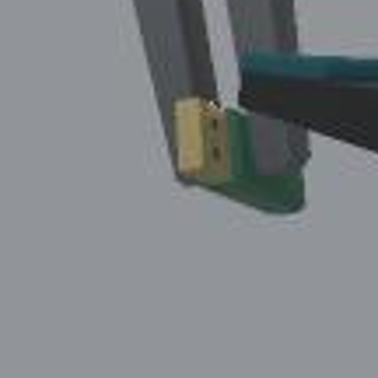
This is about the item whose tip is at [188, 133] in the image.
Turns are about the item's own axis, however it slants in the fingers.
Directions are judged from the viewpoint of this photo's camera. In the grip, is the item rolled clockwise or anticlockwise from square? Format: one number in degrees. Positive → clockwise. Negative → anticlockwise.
-1

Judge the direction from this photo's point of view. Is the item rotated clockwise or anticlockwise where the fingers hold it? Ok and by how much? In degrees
Anticlockwise, 1 degree
